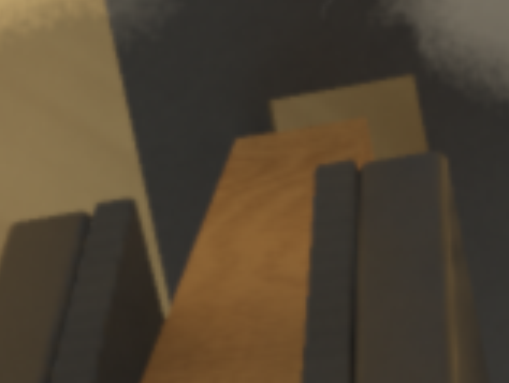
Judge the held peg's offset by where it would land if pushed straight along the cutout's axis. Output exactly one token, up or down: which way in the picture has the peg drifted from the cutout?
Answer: down
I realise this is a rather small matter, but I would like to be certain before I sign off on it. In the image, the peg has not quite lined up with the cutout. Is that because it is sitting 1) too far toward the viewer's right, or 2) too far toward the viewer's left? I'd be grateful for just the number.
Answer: 2
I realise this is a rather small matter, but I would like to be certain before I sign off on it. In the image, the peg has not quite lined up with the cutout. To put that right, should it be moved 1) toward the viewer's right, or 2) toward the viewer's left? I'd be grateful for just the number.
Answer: 1
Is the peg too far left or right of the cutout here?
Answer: left
